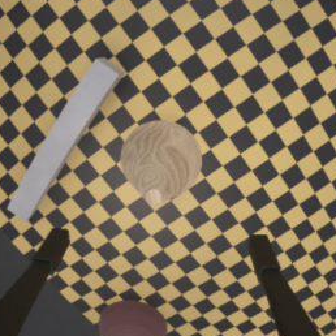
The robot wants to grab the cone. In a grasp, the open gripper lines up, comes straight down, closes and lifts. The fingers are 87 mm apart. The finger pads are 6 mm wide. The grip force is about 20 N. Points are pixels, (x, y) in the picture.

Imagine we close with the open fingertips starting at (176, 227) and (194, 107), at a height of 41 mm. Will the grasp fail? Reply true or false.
true
